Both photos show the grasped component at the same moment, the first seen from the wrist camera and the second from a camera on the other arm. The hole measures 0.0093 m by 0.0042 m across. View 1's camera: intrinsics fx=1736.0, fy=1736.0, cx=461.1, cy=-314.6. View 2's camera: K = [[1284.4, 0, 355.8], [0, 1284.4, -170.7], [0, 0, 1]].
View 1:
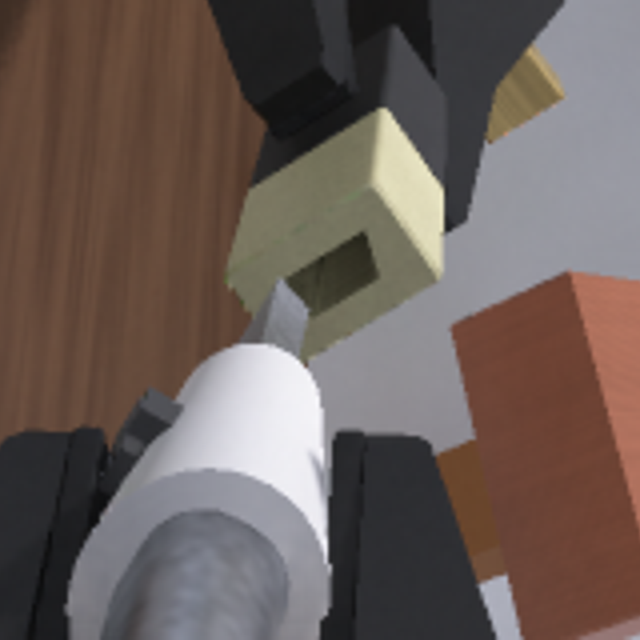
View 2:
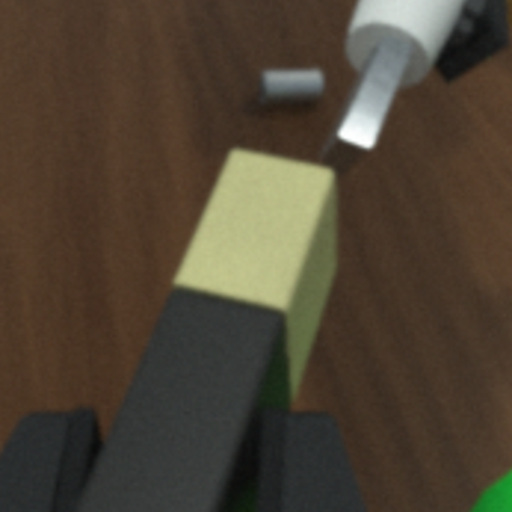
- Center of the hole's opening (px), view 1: (332, 278)
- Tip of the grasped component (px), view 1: (271, 329)
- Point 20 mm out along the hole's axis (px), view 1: (310, 416)
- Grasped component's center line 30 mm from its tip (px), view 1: (214, 541)
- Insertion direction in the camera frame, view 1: [0.00, -0.15, 0.99]
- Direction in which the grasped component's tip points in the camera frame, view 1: [0.00, -0.05, 1.00]
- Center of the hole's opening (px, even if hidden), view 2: (285, 208)
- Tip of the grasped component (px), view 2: (342, 155)
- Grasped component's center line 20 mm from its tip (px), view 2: (401, 22)
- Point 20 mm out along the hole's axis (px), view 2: (339, 65)
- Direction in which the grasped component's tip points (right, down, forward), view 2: [-0.34, 0.59, -0.73]
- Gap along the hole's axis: 10 mm
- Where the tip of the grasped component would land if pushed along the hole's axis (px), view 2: (315, 232)
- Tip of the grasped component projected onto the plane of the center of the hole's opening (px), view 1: (284, 266)

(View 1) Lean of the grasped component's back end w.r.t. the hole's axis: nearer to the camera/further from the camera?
Nearer

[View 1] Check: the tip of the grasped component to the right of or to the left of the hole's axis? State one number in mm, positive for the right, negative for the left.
-4

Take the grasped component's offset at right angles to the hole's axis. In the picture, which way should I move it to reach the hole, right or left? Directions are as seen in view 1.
right

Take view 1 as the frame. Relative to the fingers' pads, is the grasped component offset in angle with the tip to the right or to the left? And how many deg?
0.0°

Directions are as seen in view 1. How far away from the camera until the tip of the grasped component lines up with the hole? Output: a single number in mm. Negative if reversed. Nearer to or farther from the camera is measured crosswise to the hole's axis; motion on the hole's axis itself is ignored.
0

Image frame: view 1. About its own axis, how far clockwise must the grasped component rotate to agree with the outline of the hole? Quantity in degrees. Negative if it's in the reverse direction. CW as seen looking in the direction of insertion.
+25.2

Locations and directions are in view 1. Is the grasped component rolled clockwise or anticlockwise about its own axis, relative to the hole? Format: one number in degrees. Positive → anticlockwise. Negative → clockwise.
+25.2

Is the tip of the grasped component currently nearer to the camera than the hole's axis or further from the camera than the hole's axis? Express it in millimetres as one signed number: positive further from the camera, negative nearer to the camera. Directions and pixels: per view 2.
+2
